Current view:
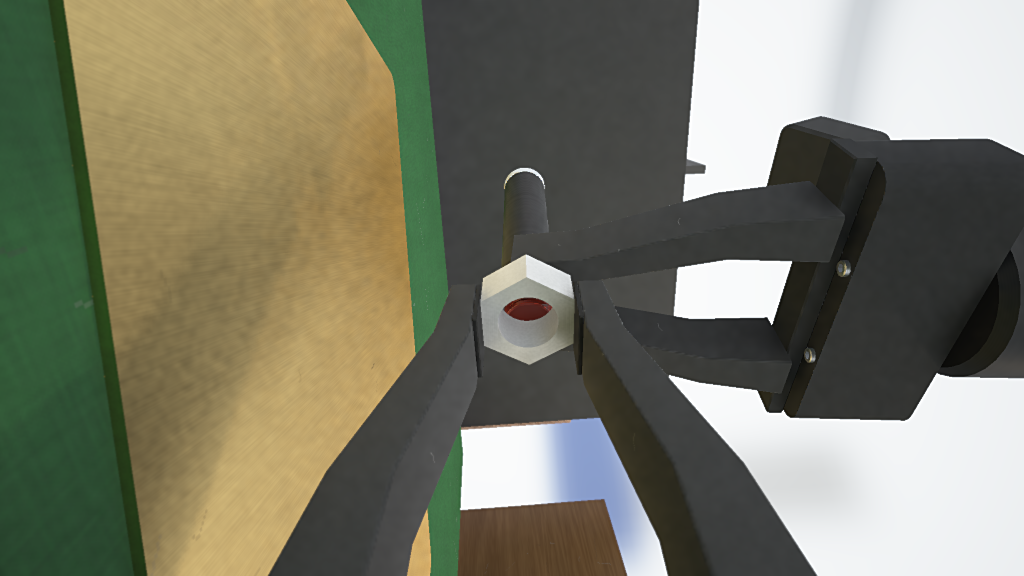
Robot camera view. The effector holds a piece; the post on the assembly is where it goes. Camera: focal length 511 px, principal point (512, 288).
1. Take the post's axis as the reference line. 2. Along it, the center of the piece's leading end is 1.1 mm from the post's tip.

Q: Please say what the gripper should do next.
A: Swing the piece's tail end 4° away from the camera, pivoting on its leading end. Move the piece 11 mm away from the camera. Then slide it straight on.
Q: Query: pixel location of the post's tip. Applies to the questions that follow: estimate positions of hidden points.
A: (528, 323)
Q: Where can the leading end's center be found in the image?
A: (527, 297)
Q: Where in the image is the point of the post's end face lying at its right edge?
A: (551, 322)
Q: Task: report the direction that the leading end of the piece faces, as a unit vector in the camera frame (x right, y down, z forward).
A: [0.01, -0.51, 0.86]
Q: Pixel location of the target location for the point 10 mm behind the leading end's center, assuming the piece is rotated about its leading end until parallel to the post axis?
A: (527, 318)
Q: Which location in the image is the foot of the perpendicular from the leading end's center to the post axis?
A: (529, 325)
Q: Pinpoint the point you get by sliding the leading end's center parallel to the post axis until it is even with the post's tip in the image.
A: (527, 295)
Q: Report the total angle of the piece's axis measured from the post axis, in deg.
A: 4°
